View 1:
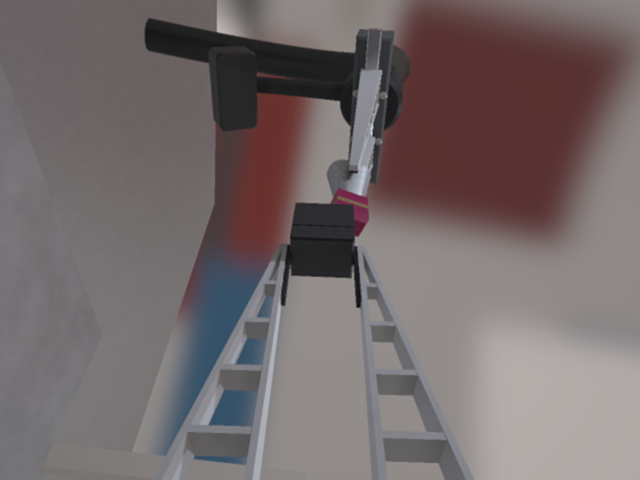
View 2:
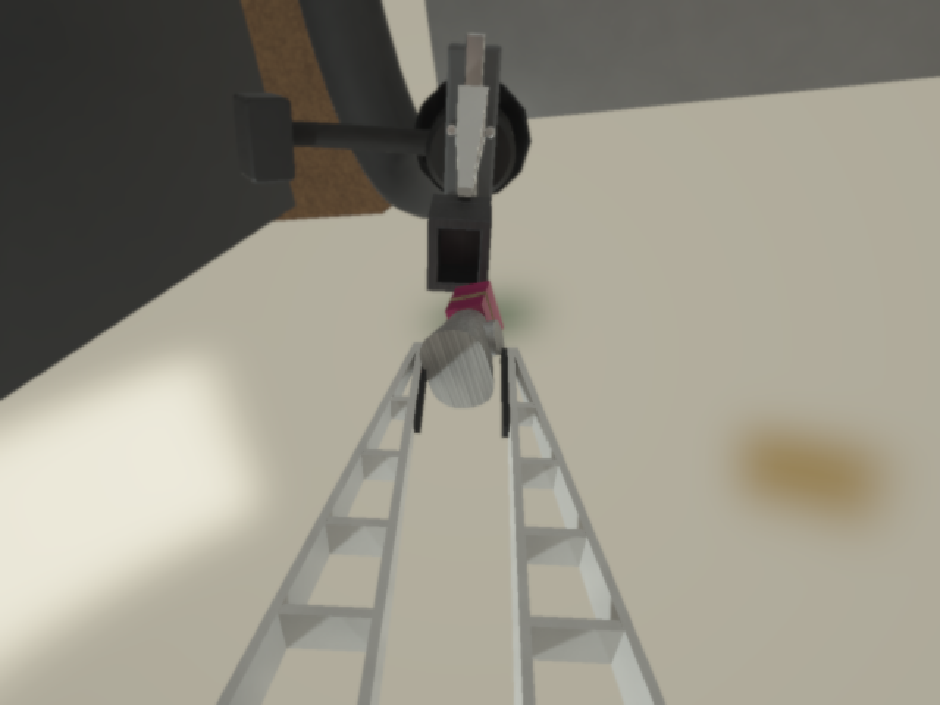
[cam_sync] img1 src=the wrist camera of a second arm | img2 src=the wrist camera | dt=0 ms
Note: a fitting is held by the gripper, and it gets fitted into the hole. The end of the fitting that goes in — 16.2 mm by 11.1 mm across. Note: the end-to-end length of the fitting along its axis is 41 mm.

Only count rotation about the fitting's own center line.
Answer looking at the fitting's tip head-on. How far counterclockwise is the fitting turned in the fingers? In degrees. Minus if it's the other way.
-19.5

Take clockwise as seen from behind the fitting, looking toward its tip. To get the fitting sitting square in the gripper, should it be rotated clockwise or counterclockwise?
Clockwise

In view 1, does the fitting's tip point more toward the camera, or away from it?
Toward

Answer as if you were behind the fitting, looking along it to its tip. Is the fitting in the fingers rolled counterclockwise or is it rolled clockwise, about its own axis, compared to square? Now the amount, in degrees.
Counterclockwise, 19.5°
